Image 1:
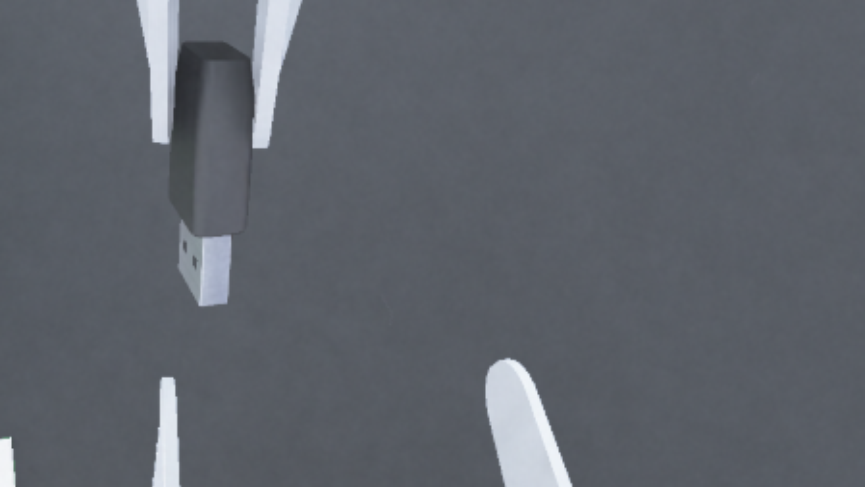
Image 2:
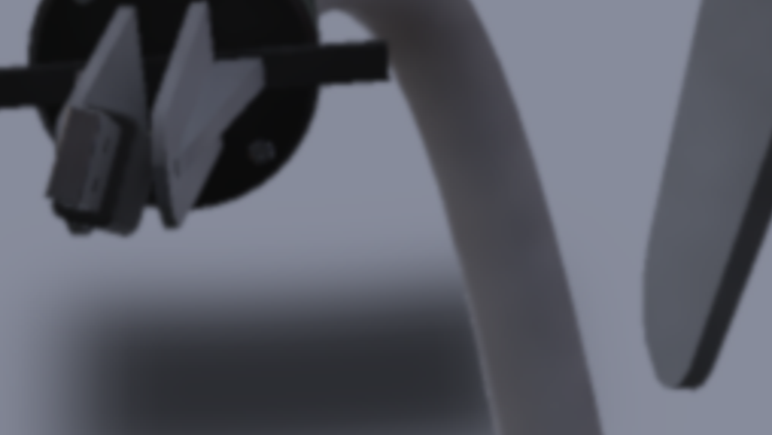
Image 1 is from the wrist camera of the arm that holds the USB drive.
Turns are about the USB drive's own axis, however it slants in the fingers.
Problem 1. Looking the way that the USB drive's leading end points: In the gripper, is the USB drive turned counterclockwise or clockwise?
Counterclockwise

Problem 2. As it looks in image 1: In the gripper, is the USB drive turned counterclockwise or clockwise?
Counterclockwise
